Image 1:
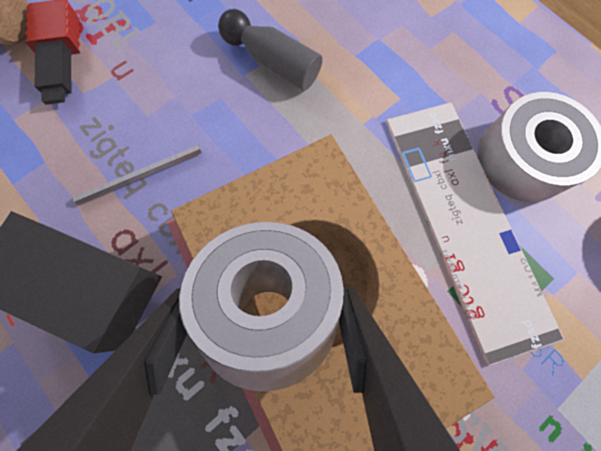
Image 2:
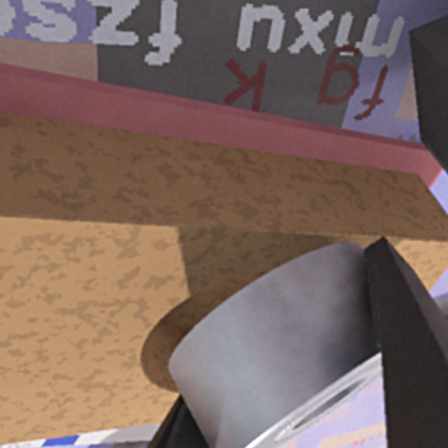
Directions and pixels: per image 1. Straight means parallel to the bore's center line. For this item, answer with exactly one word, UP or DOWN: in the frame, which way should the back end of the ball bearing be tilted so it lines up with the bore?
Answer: DOWN
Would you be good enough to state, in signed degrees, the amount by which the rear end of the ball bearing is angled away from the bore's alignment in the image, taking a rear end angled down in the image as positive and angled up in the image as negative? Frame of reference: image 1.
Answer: -20°
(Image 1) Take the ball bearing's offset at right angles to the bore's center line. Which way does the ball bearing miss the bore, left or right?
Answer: left
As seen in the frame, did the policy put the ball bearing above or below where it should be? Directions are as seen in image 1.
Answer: Below
